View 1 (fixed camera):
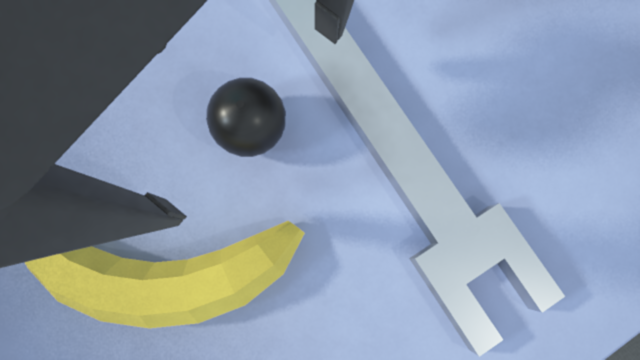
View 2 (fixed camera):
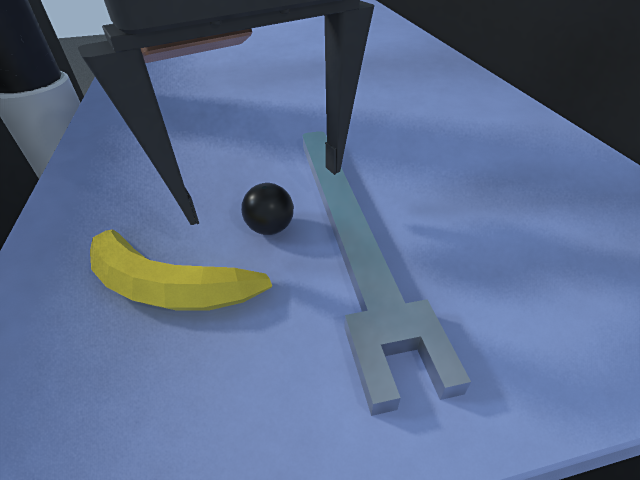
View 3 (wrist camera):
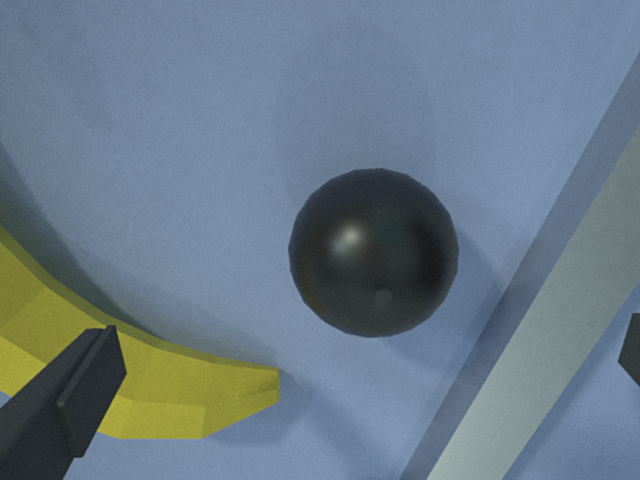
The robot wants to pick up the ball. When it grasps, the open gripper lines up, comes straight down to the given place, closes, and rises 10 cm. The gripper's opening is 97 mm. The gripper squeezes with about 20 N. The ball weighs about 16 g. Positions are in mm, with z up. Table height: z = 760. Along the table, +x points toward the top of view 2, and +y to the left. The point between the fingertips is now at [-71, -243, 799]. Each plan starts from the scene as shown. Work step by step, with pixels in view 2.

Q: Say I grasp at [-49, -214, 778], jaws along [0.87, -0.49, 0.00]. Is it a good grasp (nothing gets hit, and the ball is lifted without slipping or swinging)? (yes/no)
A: Open fingertips: [188, 237] and [271, 167]
Their height above the table: 18 mm
Way in: clear.
Between the pads: nothing. They close 5 mm to the side of it.
Answer: no

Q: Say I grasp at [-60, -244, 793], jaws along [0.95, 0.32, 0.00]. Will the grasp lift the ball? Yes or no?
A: Open fingertips: [256, 156] and [290, 234]
Their height above the table: 33 mm
Way in: clear.
The fingers overlap it by 4 mm from their tips.
They meet a corner or a slope.
That's too steep for friction to hold.
Answer: No

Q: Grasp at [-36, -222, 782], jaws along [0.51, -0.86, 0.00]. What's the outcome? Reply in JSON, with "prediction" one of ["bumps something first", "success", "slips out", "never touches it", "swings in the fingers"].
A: Open fingertips: [184, 205] and [302, 165]
Their height above the table: 22 mm
Way in: clear.
Between the pads: nothing. They close 8 mm to the side of it.
Answer: {"prediction": "never touches it"}

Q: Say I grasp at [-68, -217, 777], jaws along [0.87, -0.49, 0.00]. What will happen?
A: Open fingertips: [187, 258] and [273, 181]
Their height above the table: 17 mm
Way in: clear.
The fingers overlap it by 16 mm from their tips.
They only catch its edge, so the first finger pushes it aside.
Answer: A finger catches its edge, and pushes it aside.

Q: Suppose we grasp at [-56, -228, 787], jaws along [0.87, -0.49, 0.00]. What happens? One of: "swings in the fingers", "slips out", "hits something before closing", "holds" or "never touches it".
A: Open fingertips: [205, 234] and [287, 162]
Their height above the table: 27 mm
Way in: clear.
The fingers overlap it by 9 mm from their tips.
They meet a corner or a slope.
That's too steep for friction to hold.
Answer: slips out
